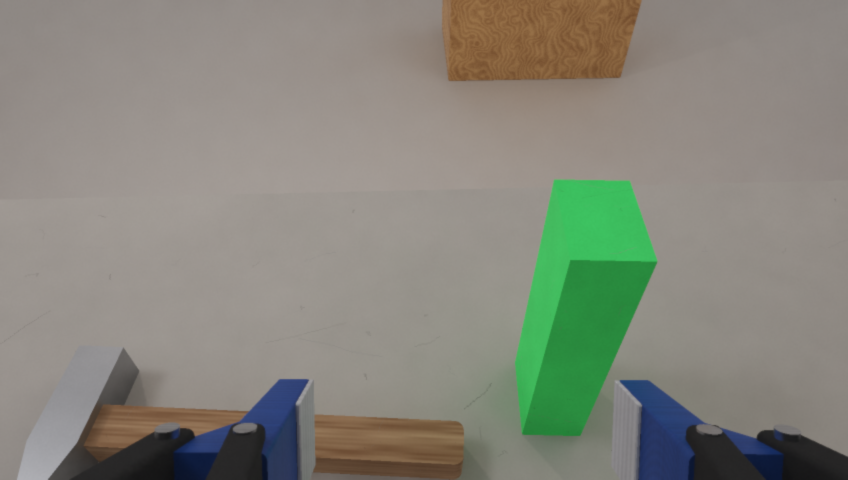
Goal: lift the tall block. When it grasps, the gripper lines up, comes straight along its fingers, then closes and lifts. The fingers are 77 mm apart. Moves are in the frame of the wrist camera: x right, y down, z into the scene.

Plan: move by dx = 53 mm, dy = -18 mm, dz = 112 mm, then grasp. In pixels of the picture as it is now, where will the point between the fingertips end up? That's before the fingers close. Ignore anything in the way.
(562, 305)

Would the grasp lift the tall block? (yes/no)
yes
